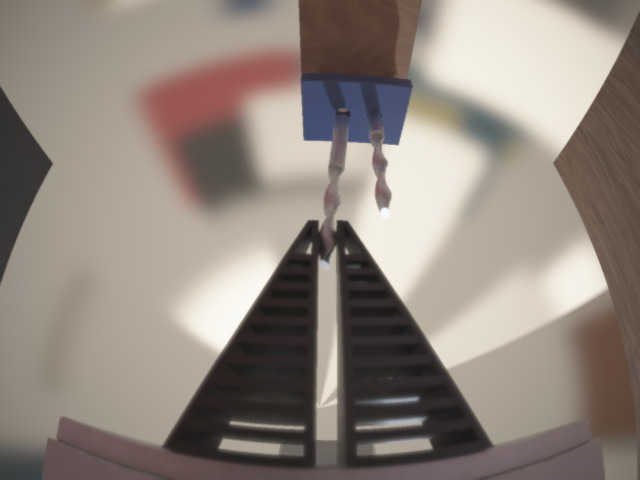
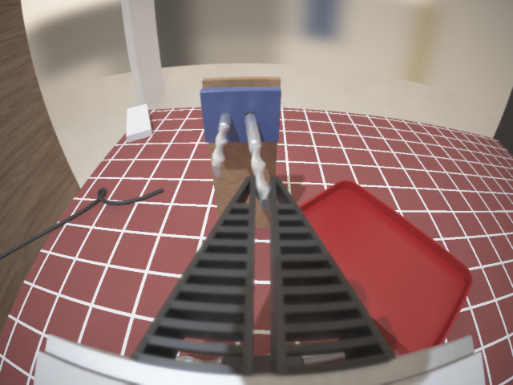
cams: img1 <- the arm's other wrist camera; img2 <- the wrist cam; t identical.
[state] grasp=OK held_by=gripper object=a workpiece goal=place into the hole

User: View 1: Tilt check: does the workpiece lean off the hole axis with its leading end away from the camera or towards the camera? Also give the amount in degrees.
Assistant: 1° away
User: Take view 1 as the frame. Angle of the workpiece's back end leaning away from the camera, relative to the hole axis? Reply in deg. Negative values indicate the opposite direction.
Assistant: -1
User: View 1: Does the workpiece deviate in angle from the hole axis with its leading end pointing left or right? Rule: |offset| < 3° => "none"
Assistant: Right
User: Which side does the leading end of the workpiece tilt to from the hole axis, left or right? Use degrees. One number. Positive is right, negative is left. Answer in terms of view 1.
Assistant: 4
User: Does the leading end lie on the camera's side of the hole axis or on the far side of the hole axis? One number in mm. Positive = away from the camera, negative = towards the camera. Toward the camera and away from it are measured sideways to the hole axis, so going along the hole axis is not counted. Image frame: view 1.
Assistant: 0.7
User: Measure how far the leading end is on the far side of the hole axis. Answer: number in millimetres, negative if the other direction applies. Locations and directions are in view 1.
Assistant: 0.7
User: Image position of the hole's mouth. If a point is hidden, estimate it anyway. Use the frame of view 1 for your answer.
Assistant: [343, 114]
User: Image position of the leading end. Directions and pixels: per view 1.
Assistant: [342, 119]
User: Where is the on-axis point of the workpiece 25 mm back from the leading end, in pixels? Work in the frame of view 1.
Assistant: [337, 160]
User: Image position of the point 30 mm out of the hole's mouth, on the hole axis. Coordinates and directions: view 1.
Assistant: [343, 165]
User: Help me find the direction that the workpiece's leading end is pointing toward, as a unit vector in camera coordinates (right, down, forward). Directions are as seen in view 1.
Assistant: [0.12, -0.85, 0.52]
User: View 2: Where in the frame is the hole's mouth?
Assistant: [249, 117]
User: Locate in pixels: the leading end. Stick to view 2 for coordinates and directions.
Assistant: [250, 117]
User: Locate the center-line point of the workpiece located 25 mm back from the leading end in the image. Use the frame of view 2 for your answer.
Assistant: [254, 140]
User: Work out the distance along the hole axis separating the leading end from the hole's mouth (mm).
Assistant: 2.4
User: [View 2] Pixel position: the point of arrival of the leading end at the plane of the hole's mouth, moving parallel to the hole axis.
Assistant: [250, 116]
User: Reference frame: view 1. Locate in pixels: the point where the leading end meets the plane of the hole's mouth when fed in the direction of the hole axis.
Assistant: [342, 115]
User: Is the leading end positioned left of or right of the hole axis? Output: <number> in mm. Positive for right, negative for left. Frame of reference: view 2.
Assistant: 0.2
